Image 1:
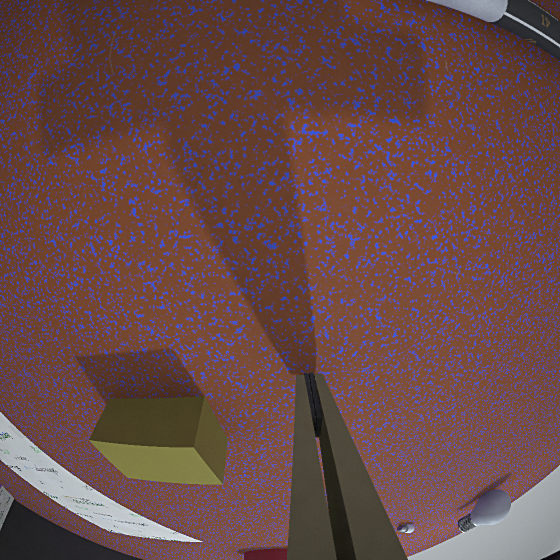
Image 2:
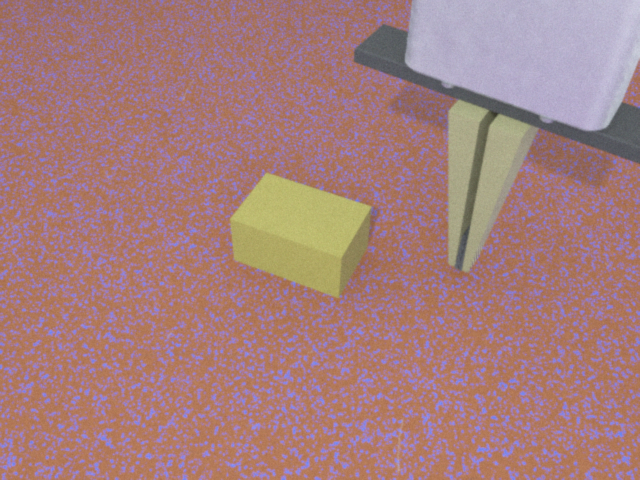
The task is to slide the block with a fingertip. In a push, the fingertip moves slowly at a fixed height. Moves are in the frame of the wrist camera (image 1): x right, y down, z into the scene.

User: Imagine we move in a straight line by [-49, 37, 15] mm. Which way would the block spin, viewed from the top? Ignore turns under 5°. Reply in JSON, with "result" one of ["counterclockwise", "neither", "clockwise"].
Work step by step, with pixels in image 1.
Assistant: The push goes from [308, 382] to [193, 440].
In image 1, it goes mostly left.
The center of mass is at [161, 442]. Projected to the push's height, it's at [165, 428].
The push's line passes below the center of mass.
Pushing left, below the center of mass, turns it clockwise.
Answer: {"result": "clockwise"}
